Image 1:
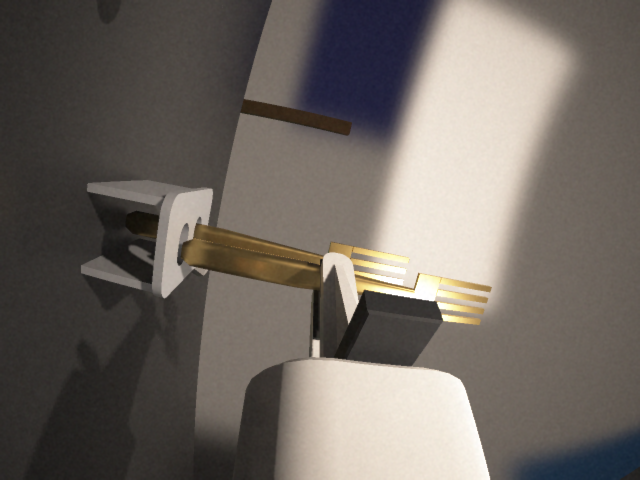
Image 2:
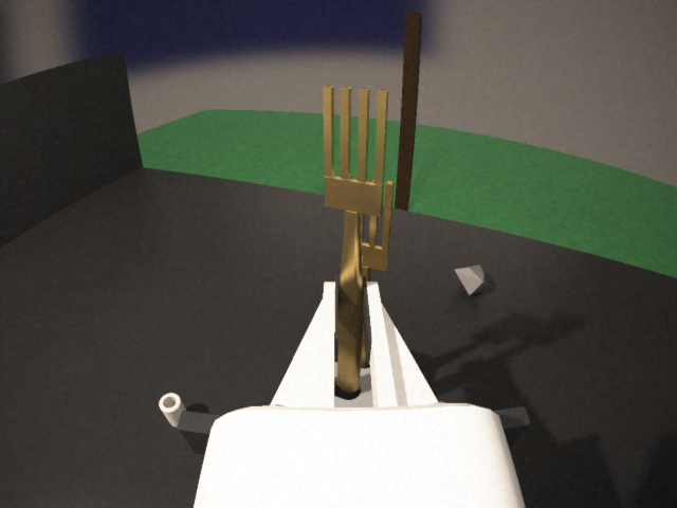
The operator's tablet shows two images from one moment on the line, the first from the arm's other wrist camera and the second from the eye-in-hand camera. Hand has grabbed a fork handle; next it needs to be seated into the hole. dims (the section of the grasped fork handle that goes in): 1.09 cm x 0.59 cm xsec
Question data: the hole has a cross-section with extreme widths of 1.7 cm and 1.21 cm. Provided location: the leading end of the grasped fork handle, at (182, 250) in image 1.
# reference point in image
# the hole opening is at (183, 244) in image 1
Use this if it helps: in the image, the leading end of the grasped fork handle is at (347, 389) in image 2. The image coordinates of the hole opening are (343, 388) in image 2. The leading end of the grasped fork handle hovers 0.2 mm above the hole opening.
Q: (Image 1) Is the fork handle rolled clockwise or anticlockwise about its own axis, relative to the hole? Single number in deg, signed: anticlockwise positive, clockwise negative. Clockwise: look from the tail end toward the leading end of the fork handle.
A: 0

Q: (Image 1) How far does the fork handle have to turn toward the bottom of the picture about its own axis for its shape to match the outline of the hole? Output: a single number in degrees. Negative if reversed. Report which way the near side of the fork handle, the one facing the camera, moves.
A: 0

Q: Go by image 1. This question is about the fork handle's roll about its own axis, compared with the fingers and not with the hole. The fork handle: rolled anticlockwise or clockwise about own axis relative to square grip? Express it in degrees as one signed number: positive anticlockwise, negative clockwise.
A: -24

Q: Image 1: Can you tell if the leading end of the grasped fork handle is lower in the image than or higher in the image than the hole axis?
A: lower

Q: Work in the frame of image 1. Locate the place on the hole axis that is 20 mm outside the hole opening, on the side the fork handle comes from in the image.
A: (232, 255)

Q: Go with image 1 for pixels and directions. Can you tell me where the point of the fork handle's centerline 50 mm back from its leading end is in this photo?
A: (309, 275)

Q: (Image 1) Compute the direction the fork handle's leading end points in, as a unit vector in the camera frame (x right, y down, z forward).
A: [-0.97, -0.20, -0.13]

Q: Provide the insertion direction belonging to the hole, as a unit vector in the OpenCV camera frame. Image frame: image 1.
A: [-0.97, -0.20, -0.13]

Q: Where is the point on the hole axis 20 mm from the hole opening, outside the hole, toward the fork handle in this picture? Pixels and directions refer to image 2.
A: (344, 362)

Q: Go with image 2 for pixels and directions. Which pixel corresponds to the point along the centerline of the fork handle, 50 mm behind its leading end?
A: (350, 314)

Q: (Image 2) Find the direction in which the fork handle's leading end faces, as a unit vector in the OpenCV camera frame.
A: [0.00, 0.83, 0.55]

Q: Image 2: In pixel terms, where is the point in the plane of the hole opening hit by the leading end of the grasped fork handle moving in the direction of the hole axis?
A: (347, 389)

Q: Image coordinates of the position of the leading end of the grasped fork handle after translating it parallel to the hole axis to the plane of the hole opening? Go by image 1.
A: (182, 250)
